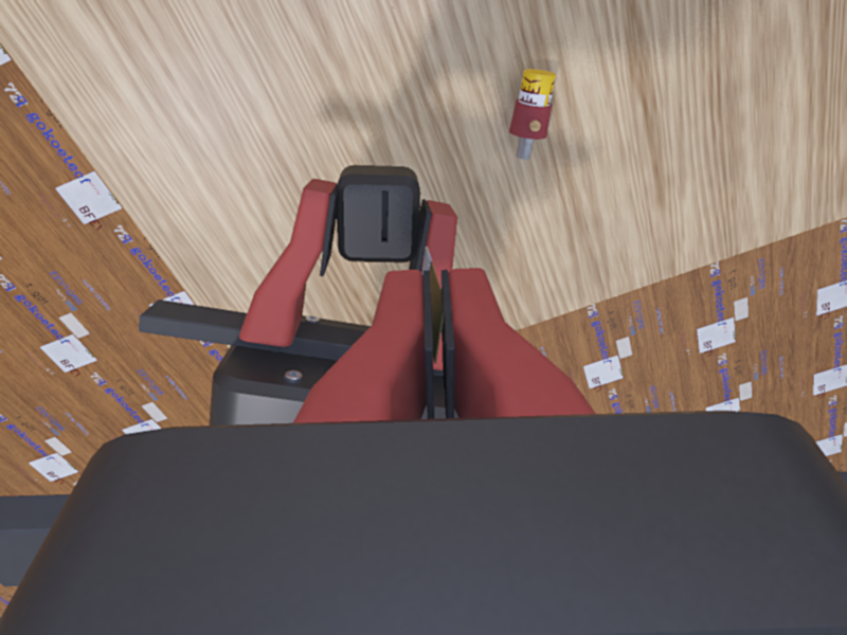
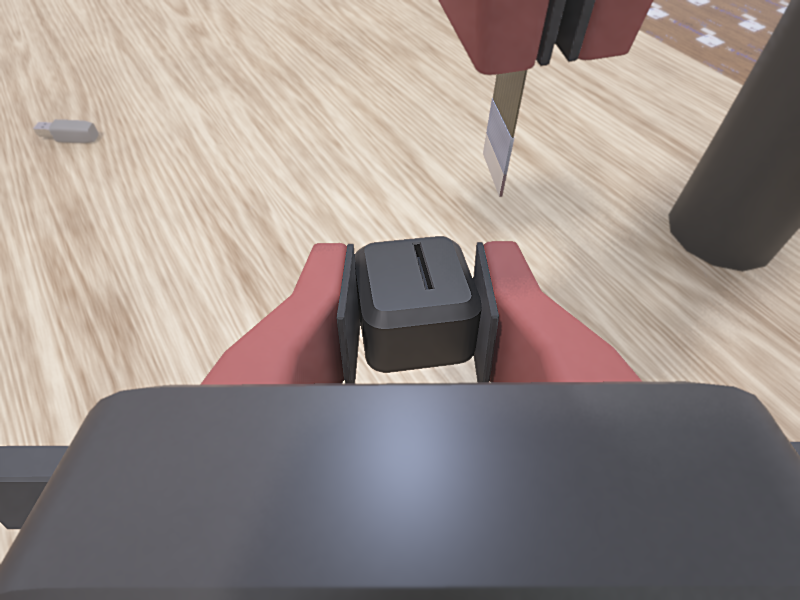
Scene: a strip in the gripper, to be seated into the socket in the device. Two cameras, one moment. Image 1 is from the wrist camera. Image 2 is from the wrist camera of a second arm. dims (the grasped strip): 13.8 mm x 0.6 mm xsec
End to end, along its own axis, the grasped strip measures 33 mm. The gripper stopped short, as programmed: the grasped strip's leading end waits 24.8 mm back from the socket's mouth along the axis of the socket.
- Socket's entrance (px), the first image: (384, 217)
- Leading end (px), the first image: (423, 272)
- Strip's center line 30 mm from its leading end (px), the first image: (438, 326)
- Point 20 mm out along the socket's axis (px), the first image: (384, 239)
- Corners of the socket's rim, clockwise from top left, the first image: (382, 191), (387, 191), (386, 241), (382, 241)
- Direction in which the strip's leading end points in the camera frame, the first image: [-0.10, -0.44, 0.89]
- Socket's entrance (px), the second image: (422, 264)
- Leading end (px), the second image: (492, 174)
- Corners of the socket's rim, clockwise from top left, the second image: (413, 243), (419, 242), (432, 287), (426, 288)
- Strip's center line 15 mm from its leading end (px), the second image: (508, 84)
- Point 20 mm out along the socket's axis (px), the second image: (426, 181)
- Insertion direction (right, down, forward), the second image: [0.00, 0.72, 0.70]
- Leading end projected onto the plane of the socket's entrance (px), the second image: (476, 282)
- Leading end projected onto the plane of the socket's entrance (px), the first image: (417, 241)
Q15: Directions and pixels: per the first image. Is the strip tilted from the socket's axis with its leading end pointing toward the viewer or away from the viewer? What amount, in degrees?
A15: 0 degrees
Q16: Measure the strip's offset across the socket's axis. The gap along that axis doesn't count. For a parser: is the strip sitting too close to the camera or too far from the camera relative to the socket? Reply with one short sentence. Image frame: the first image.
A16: It is too far from the camera.
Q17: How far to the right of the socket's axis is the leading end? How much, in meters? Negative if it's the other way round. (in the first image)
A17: +0.009
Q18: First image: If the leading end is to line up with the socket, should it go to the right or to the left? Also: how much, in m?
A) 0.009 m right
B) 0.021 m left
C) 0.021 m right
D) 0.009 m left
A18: D
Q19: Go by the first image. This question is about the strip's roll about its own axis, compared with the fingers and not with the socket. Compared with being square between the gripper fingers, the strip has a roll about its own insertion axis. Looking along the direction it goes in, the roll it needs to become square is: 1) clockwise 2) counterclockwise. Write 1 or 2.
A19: 2
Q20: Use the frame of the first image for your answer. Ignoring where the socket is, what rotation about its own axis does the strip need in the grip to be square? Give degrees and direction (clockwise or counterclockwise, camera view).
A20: 9° counterclockwise
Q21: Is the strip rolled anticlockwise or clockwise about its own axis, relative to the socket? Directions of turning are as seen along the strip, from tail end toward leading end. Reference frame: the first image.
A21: Clockwise
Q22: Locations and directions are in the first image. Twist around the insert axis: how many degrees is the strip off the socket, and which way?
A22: 5°, clockwise
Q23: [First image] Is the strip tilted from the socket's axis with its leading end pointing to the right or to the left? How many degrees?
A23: Left, 2 degrees
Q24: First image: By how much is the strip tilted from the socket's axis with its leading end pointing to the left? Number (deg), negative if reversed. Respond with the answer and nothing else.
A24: +2
